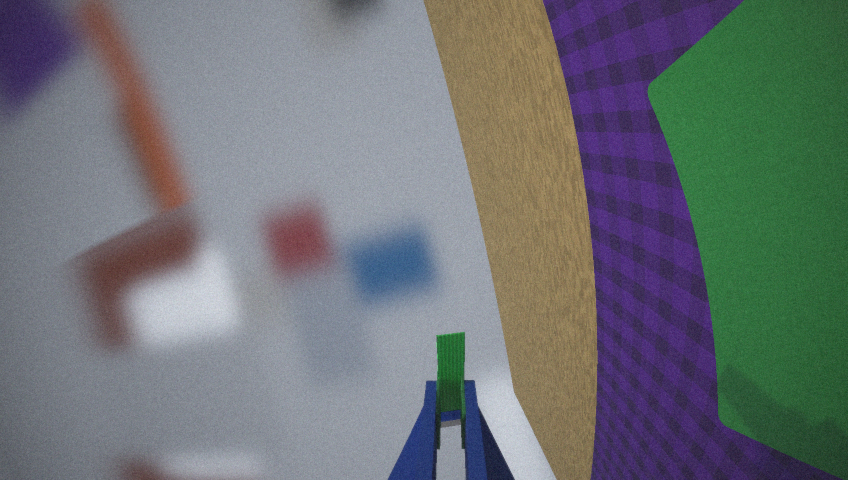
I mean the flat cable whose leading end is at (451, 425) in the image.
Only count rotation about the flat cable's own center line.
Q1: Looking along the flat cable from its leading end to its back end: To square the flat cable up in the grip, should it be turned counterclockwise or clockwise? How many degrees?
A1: Counterclockwise, 10°
